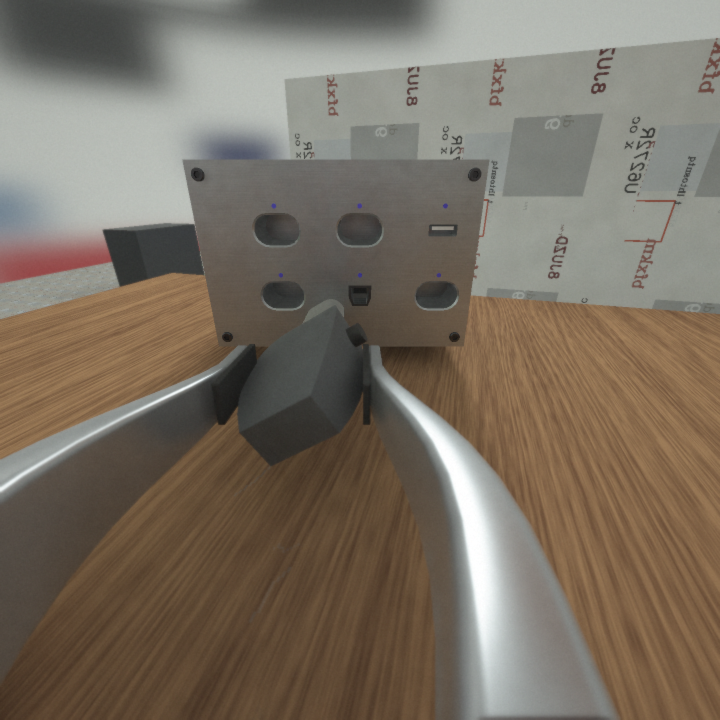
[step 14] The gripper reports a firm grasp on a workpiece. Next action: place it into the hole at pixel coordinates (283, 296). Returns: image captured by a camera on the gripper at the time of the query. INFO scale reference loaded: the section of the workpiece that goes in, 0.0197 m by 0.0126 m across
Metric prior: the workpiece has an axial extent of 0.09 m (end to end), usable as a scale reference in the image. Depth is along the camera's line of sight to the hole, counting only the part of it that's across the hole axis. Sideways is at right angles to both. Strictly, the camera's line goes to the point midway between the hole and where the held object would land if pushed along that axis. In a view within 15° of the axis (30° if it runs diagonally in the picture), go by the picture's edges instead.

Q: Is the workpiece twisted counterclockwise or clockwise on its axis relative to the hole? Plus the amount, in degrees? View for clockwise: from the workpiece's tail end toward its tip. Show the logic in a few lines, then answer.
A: Across its tip, its midline runs from [318, 304] to [332, 324]
Matched to the hole, that would run from [324, 302] to [326, 325]
So it's rolled about 31° counterclockwise
=> Counterclockwise, 31°

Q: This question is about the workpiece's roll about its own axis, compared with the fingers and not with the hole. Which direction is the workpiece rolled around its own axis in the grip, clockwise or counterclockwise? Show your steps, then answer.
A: Across its tip, its midline runs from [318, 304] to [332, 324]
Square in the fingers, that would run from [324, 302] to [326, 325]
So it's rolled about 31° counterclockwise
=> Counterclockwise

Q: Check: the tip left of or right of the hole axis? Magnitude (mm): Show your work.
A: Tip at [325, 314], hole at [283, 296]
Gap along the axis ≈ 0.2 mm
Pushed straight in, it lands at [325, 314]
Its miss has a component of 46.2 px right
Scale that way ≈ 2.11 px/mm
Offset = 46.2 / 2.11 = 21.9 mm
=> Right, 21.9 mm

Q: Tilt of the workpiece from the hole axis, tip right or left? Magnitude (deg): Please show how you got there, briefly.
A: Tip at [325, 314]
50 mm back along its center line: [311, 360]
If it were straight, that would be at [311, 360]
The difference has a component of 0.1 px left
At about 2.81 px/mm, that's 0.1 / 2.81 = 0.0 mm
Its tail end leans asin(0.0 / 50) = 0° that way
=> 0°
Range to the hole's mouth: 16.8 cm
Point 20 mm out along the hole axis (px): [273, 309]
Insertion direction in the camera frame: [0.00, -0.42, 0.91]
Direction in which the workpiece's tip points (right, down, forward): [0.00, -0.42, 0.91]
